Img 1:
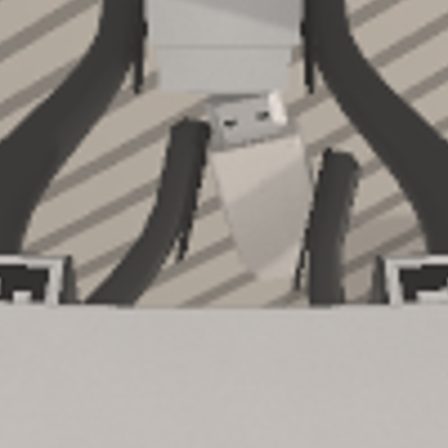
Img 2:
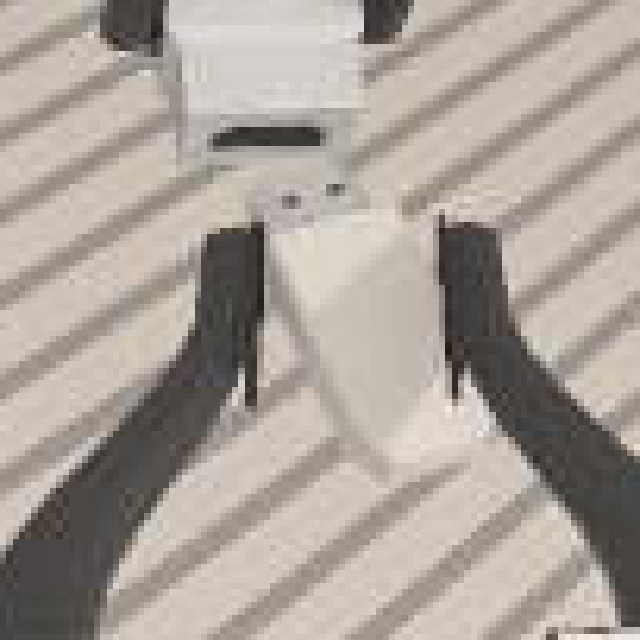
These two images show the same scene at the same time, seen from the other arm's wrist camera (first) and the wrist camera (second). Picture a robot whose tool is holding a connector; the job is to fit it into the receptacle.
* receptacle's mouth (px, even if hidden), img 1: (223, 72)
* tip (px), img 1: (240, 94)
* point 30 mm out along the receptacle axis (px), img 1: (223, 196)
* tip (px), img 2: (297, 180)
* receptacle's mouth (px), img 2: (269, 136)
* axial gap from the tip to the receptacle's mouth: 6 mm
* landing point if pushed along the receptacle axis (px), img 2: (291, 140)
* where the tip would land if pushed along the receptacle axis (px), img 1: (241, 68)
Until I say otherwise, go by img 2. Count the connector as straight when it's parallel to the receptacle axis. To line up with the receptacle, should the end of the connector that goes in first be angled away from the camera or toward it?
toward
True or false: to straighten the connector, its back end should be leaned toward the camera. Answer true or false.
false
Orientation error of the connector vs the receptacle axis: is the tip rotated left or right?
left
